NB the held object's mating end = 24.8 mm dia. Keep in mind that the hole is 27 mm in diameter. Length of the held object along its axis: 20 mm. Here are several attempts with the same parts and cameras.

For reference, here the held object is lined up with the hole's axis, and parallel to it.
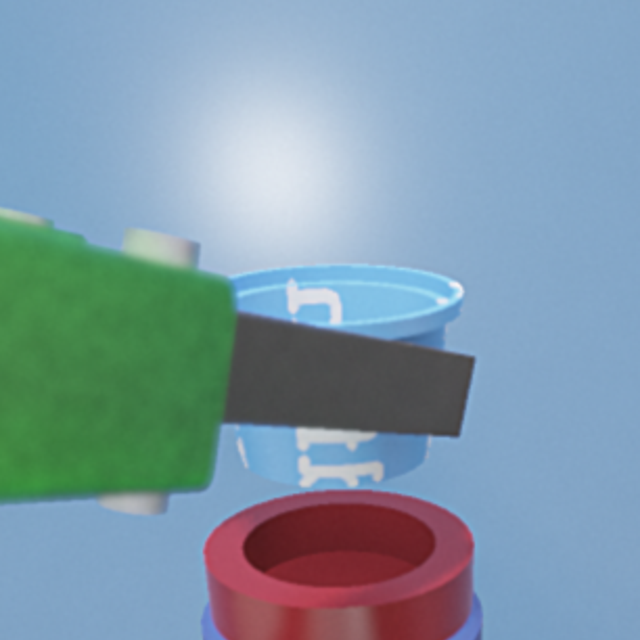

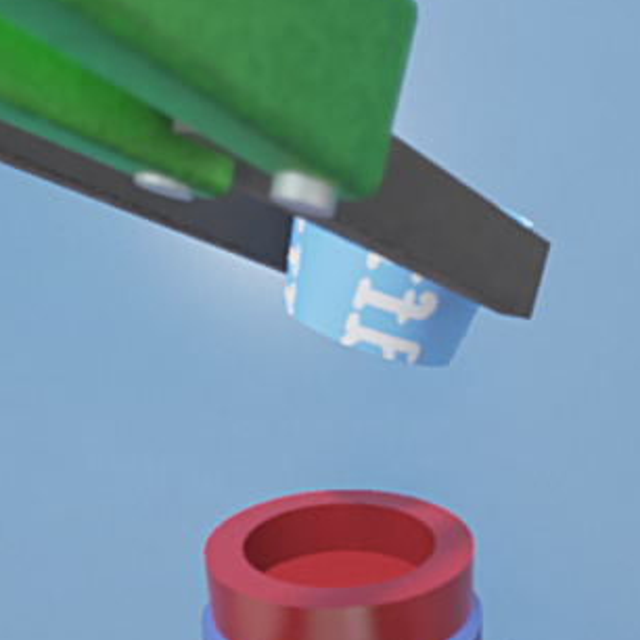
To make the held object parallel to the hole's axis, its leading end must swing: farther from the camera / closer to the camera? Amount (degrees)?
farther, 2°

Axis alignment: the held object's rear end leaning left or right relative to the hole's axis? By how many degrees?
right, 19°

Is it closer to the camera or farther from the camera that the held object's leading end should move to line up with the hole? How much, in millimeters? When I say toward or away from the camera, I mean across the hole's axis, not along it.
closer, 16.4 mm
